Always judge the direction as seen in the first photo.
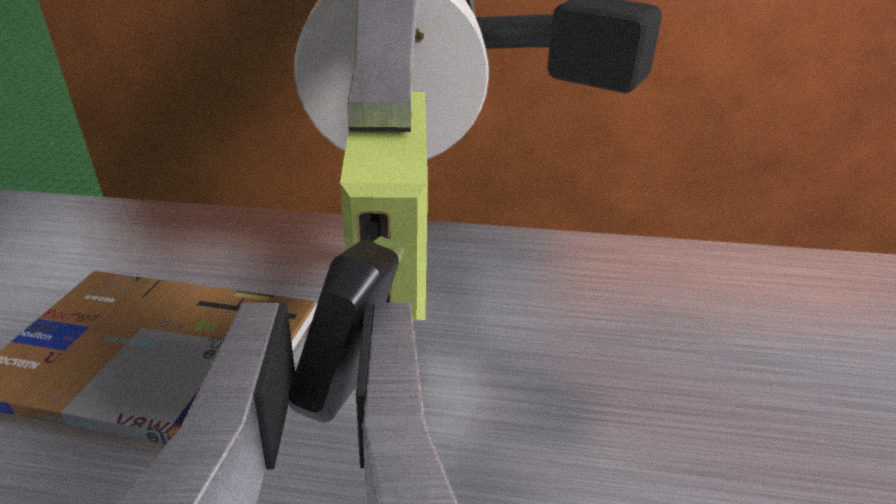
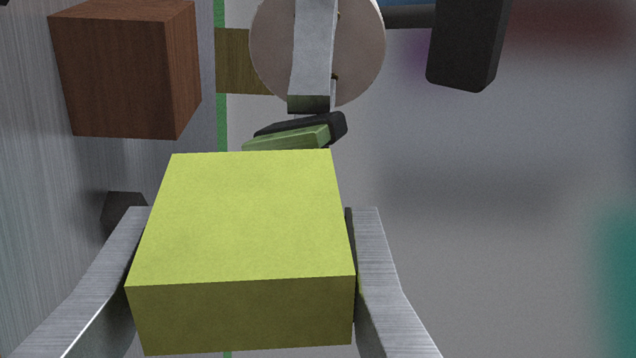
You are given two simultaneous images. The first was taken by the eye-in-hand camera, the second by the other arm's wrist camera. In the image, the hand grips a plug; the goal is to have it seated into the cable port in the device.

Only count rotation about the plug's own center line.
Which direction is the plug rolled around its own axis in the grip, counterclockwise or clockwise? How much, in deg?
19° clockwise

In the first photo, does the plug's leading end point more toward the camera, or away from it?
Away
